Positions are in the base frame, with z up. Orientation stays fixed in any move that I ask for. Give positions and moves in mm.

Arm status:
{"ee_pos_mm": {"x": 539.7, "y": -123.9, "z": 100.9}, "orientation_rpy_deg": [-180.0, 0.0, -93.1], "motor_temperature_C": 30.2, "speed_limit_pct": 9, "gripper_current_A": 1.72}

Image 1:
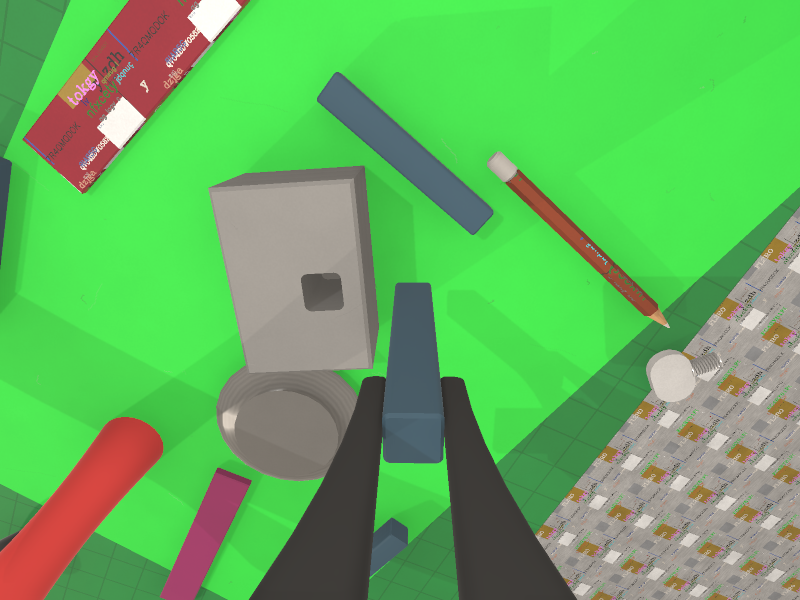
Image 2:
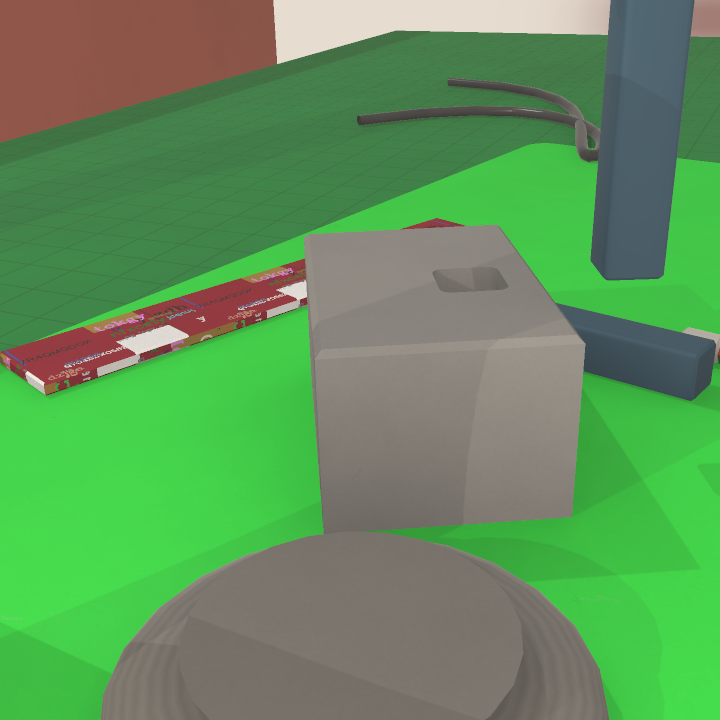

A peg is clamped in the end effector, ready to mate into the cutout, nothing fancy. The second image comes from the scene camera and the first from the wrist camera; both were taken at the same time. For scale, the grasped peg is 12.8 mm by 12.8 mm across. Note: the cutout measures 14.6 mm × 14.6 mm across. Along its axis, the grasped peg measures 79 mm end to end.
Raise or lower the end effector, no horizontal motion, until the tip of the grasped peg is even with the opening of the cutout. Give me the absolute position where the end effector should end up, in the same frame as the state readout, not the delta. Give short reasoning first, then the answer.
Now at {"x": 539.7, "y": -123.9, "z": 100.9}
Move by {"x": 0.0, "y": 0.0, "z": -1.4}
x: 539.7 + 0.0 = 539.7
y: -123.9 + 0.0 = -123.9
z: 100.9 - 1.4 = 99.5
Answer: {"x": 539.7, "y": -123.9, "z": 99.5}
